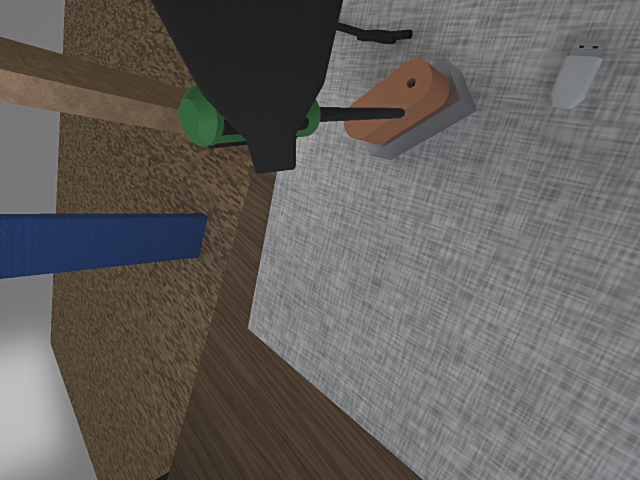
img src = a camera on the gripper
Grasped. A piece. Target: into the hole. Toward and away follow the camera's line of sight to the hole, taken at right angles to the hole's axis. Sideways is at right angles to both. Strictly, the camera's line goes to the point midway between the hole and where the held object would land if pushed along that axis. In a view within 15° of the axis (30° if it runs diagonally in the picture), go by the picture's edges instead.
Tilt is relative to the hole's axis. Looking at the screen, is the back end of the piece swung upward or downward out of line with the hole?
downward
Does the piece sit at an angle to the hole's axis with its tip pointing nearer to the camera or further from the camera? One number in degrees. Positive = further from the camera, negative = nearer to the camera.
11.0
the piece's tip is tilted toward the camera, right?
no
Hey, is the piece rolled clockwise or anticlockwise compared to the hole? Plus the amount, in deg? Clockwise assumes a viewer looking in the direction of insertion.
Unclear from this view: probably between 23.0 deg clockwise and 9.0 deg anticlockwise. A closer look or another angle would help.
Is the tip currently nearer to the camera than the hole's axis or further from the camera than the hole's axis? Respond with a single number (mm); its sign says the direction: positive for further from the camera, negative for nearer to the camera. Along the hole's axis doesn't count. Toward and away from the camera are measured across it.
-18.0
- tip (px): (400,113)
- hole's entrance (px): (410,82)
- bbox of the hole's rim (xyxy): [406, 77, 415, 87]
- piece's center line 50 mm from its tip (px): (352,114)
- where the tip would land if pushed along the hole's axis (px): (419,121)
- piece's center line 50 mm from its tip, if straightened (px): (343,87)
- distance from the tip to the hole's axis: 23.8 mm
